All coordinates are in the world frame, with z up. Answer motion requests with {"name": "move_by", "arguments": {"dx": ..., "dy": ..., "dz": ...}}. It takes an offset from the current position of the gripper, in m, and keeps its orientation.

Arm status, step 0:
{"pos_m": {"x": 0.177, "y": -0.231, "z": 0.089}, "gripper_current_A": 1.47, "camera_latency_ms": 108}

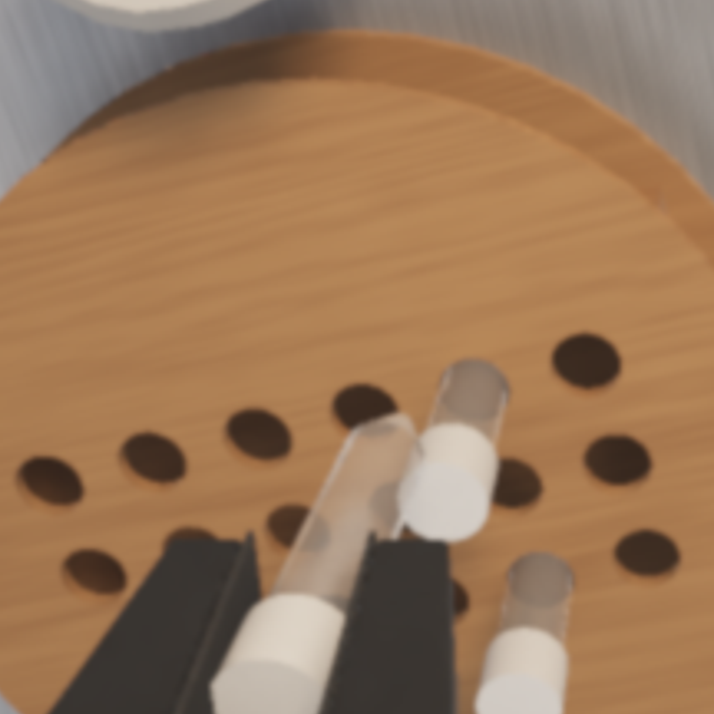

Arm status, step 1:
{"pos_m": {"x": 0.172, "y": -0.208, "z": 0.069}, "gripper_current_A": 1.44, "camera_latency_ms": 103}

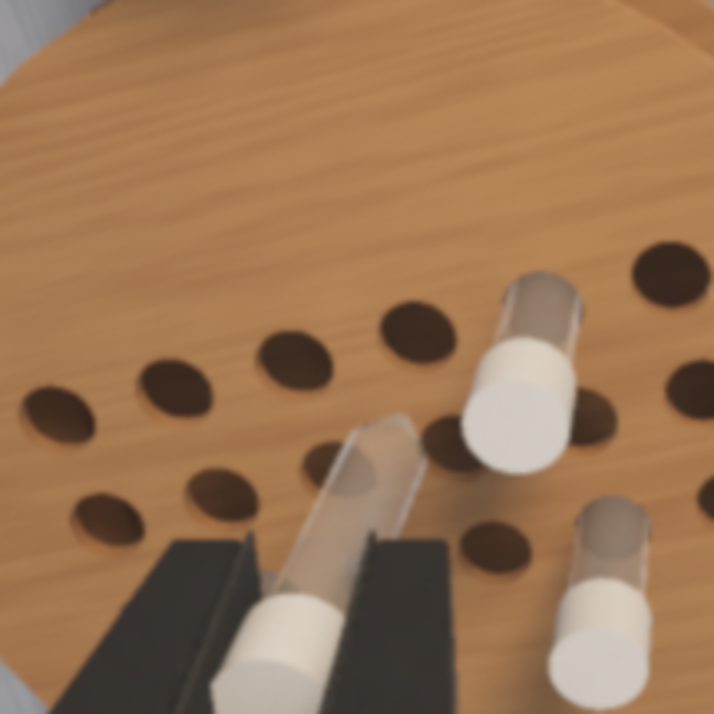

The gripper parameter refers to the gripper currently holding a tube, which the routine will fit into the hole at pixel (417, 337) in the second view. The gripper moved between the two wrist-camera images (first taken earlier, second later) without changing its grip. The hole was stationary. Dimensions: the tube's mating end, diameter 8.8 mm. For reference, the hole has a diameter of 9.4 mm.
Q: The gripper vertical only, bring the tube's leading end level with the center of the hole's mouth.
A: {"name": "move_by", "arguments": {"dx": 0.000, "dy": 0.000, "dz": -0.013}}
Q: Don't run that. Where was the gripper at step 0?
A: {"x": 0.177, "y": -0.231, "z": 0.089}
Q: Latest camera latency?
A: 103 ms
